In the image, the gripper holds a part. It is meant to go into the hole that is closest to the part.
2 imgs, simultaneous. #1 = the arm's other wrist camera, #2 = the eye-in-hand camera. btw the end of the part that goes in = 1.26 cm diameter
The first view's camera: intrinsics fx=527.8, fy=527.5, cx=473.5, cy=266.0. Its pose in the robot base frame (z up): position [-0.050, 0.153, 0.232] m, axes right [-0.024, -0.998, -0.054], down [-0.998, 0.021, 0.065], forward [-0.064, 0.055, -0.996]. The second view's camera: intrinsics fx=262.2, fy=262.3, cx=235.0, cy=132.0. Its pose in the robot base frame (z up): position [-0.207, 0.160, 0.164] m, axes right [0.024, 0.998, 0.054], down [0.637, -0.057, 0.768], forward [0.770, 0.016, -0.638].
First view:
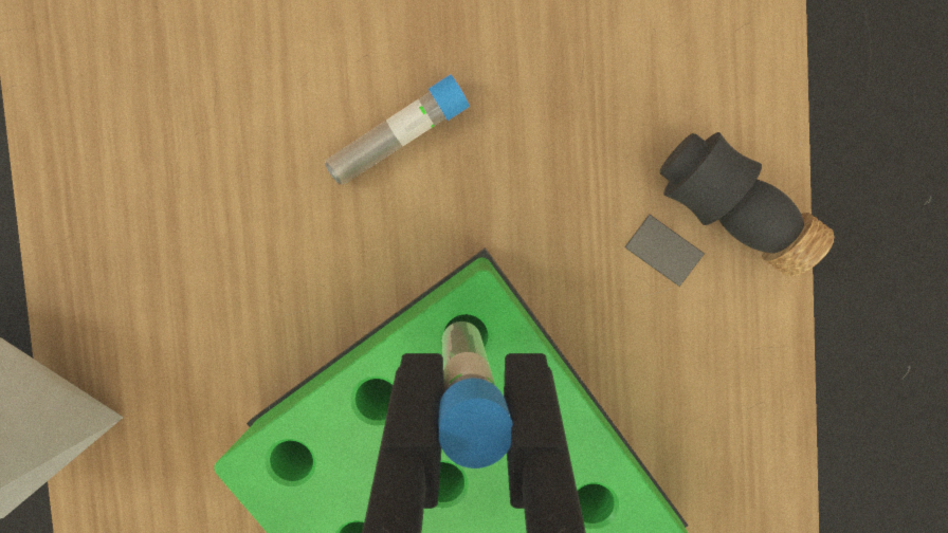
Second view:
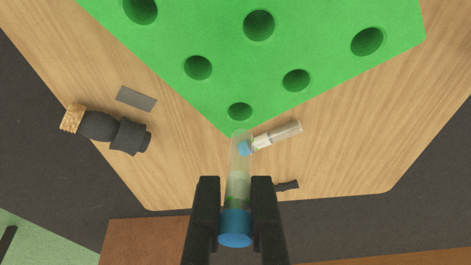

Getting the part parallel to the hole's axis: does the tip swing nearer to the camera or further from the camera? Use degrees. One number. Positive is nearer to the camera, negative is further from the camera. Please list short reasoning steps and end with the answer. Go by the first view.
Tip at (461, 339)
50 mm back along its center line: (471, 404)
If it were straight, that would be at (456, 399)
The difference has a component of 3.5 px further from the camera
At about 4.17 px/mm, that's 3.5 / 4.17 = 0.8 mm
Its rear end leans asin(0.8 / 50) = 1° that way, so its tip points nearer to the camera
Answer: -1

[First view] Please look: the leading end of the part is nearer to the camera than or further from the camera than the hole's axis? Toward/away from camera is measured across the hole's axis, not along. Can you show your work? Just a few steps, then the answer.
The first view: tip at (461, 339), hole at (465, 337)
The second view: tip at (242, 134), hole at (240, 113)
Let g be the gap along the axis, d the offset away from the first view's camera, and s the offset to the right in the first view
s ≈ -1.3 mm
In the first view it looks 0.9 mm out along the axis: 0.27 g + 0.96 d + 0.01 s = 0.9
In the second view it looks 13.0 mm out along the axis: 0.67 g - 0.74 d - 0.07 s = 13.0
Solving: g = 15.5 mm, d = -3.4 mm
Answer: Nearer

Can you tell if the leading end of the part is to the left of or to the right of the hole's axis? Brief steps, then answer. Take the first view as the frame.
Tip at (461, 339), hole at (465, 337)
Gap along the axis ≈ 15.5 mm
Pushed straight in, it lands at (462, 327)
Its miss has a component of 3.8 px to the left
Scale that way ≈ 2.84 px/mm
Offset = 3.8 / 2.84 = 1.3 mm
Answer: Left

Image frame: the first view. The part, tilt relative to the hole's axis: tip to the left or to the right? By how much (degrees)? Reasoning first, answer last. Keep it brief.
Tip at (461, 339)
50 mm back along its center line: (471, 404)
If it were straight, that would be at (456, 399)
The difference has a component of 15.6 px to the right
At about 4.37 px/mm, that's 15.6 / 4.37 = 3.6 mm
Its rear end leans asin(3.6 / 50) = 4° that way, so its tip points to the left
Answer: Left, 4°

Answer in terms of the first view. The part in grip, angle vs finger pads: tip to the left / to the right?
Left
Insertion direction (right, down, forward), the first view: [0.00, -0.14, 0.99]
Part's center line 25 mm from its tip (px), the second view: (239, 167)
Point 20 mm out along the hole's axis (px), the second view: (240, 136)
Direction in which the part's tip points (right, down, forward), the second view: [0.07, -0.70, 0.71]
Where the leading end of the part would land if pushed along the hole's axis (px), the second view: (241, 117)
